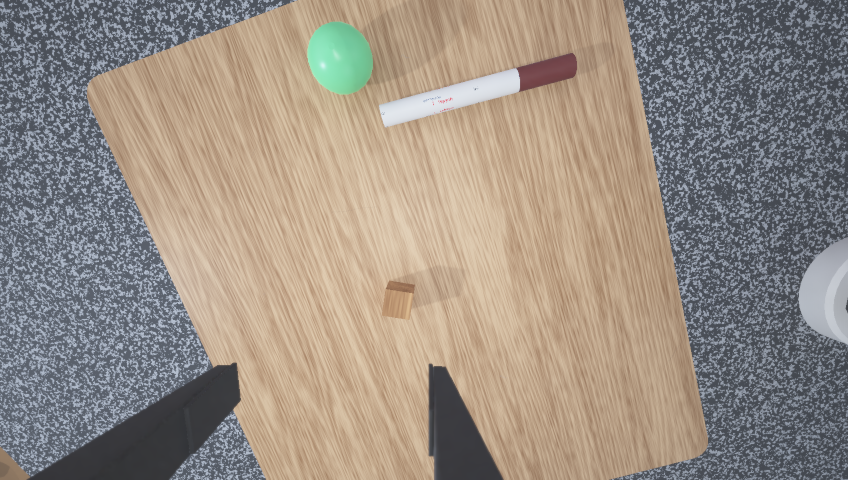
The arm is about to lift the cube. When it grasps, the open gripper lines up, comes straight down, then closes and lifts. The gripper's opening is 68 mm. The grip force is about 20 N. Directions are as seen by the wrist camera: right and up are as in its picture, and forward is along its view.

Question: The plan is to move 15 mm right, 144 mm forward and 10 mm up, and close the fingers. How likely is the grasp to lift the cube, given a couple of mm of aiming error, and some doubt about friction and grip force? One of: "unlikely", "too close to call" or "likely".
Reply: likely

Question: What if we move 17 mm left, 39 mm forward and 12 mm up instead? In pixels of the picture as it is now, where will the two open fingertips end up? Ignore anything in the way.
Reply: [250, 320] and [391, 320]

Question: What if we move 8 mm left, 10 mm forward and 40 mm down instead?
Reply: [233, 473] and [407, 474]

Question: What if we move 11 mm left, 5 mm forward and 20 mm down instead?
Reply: [219, 429] and [400, 431]

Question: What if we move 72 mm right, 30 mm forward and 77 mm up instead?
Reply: [437, 182] and [587, 182]
